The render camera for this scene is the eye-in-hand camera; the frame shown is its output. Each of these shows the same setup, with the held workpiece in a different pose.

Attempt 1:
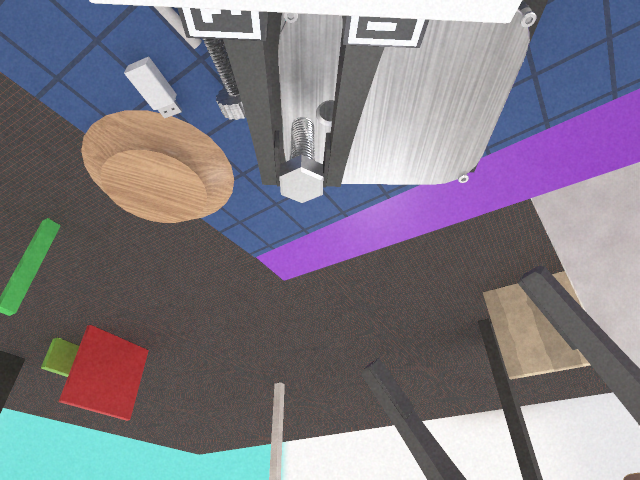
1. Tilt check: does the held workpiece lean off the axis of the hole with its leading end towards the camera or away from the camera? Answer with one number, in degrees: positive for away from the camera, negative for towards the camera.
0
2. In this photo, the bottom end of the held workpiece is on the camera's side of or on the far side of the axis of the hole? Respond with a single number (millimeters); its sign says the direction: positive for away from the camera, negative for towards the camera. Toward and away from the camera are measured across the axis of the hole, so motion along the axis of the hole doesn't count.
-1.8
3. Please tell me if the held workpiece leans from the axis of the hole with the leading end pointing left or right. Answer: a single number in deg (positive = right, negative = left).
0
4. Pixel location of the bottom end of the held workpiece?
(302, 126)
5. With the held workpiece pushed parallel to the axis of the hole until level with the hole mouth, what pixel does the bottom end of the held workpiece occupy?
(303, 110)

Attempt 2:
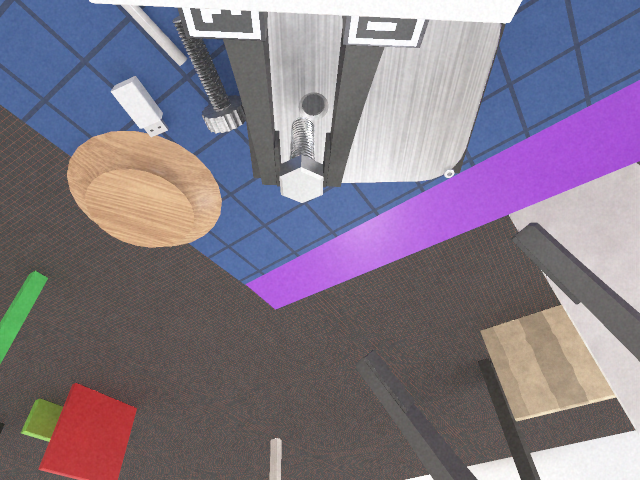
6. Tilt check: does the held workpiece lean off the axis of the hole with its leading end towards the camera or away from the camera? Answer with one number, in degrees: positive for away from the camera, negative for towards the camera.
-7
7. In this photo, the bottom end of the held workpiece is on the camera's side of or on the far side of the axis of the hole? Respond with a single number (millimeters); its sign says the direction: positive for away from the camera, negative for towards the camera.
0.7
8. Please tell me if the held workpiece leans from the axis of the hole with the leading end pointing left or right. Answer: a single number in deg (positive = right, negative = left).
3
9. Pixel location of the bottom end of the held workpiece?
(302, 126)
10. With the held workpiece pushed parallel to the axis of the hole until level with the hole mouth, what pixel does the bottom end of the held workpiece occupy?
(302, 109)

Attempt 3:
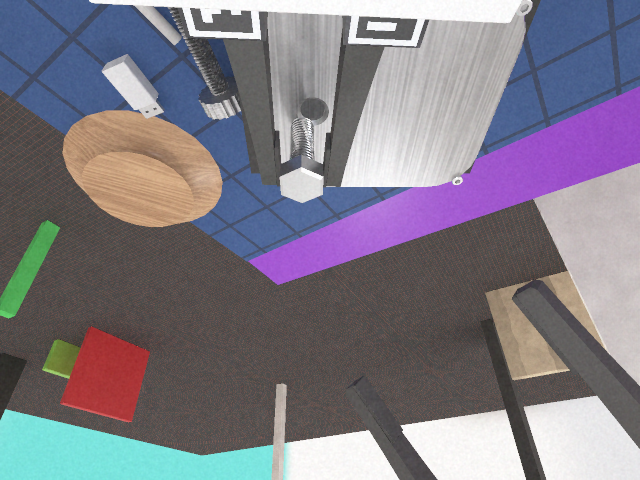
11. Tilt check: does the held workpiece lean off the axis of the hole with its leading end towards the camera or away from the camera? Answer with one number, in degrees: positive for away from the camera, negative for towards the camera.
0
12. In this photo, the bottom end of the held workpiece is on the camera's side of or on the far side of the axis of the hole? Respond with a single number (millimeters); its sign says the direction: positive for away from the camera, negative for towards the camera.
6.0
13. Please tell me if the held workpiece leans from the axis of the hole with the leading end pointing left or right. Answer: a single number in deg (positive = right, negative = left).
0
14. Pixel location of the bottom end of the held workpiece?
(302, 126)
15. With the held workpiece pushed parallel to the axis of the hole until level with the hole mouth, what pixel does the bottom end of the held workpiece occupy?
(302, 124)

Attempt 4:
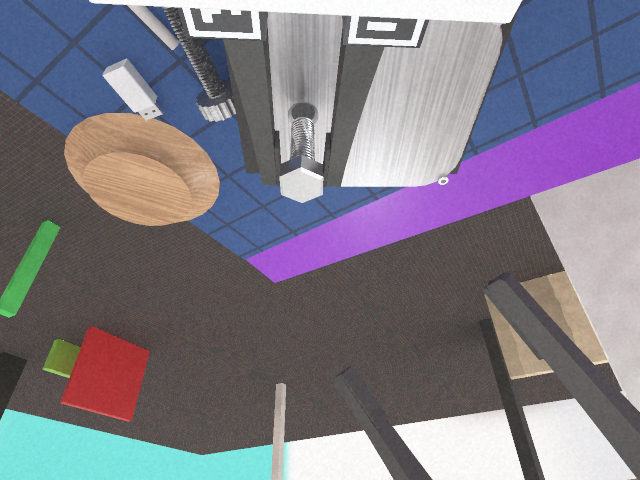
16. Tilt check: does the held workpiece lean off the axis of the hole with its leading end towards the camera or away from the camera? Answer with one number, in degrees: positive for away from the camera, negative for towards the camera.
0
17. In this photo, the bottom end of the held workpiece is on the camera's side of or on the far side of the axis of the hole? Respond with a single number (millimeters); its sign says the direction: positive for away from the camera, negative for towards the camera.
0.0
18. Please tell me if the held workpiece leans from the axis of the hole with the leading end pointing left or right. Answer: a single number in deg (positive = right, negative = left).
0
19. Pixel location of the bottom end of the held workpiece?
(302, 126)
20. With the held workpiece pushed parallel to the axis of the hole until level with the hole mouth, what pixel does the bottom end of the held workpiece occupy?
(303, 115)

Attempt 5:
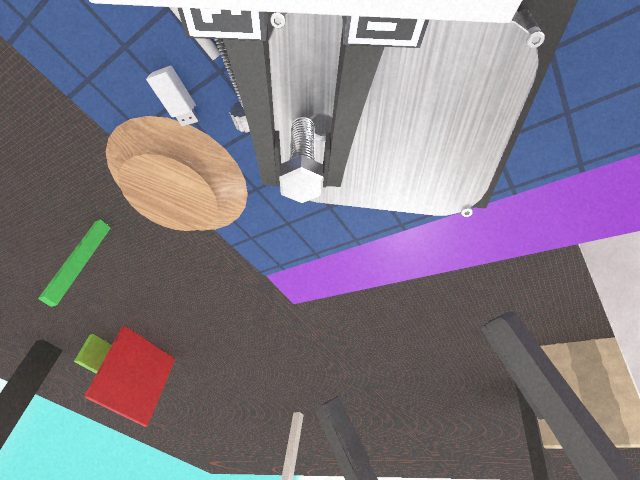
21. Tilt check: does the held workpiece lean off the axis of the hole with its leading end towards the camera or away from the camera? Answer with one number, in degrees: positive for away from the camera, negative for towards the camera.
-2
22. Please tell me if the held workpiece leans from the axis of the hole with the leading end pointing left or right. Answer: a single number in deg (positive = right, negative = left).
-10
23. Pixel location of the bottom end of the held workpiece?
(302, 126)
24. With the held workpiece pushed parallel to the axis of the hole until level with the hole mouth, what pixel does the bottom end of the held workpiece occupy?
(303, 125)

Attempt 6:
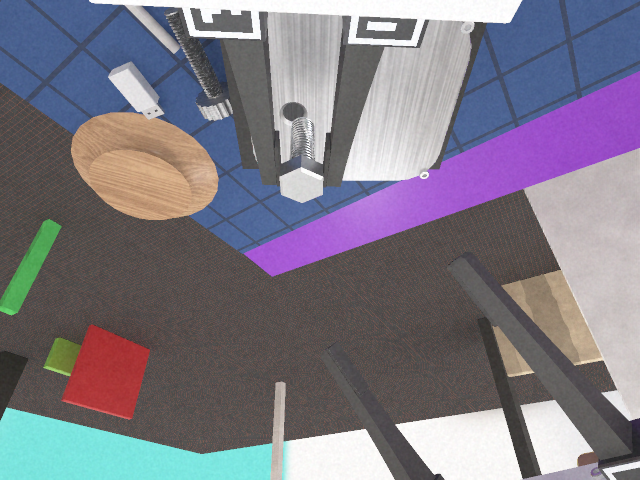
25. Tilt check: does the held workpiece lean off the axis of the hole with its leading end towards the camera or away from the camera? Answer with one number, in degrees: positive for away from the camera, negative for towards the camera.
0
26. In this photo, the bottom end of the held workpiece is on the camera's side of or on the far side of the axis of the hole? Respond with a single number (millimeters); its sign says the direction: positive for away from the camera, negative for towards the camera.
-9.8
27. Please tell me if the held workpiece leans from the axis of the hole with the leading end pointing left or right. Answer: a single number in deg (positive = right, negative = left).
0
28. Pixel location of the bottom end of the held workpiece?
(302, 126)
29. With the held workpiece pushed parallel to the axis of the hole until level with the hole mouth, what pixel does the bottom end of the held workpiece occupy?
(303, 96)

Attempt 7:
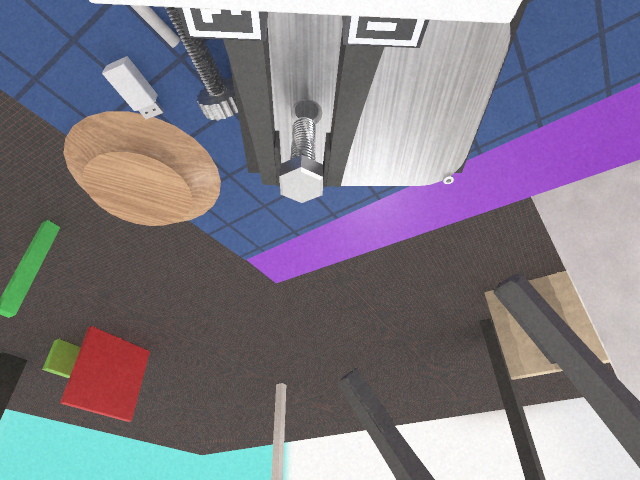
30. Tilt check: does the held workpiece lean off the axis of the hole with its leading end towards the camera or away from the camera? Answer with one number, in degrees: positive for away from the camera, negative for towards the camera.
0
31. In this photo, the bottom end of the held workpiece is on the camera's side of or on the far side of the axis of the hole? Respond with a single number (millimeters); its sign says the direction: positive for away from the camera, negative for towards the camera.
2.6
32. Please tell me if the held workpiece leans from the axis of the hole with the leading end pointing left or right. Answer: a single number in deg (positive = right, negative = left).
1
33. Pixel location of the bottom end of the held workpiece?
(304, 126)
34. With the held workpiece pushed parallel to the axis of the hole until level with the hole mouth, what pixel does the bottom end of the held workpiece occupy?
(304, 118)

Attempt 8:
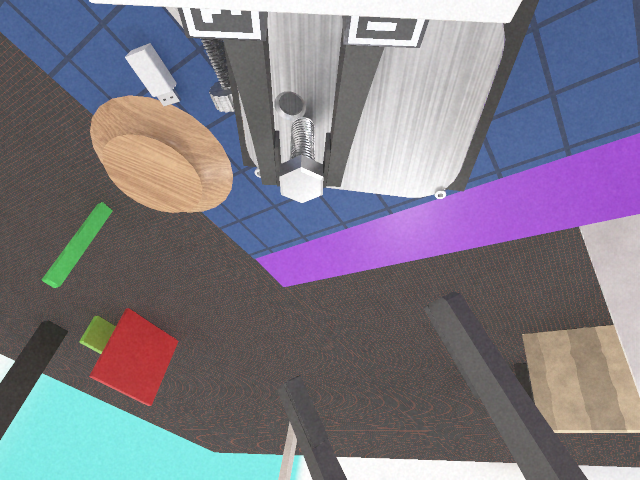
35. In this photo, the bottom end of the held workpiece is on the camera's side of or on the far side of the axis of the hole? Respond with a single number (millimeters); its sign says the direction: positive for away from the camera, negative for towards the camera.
4.6
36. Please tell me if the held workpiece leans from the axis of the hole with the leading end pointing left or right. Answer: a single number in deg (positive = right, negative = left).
-10
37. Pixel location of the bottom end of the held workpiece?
(302, 126)
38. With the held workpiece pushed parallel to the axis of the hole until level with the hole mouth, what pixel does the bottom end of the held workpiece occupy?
(304, 122)
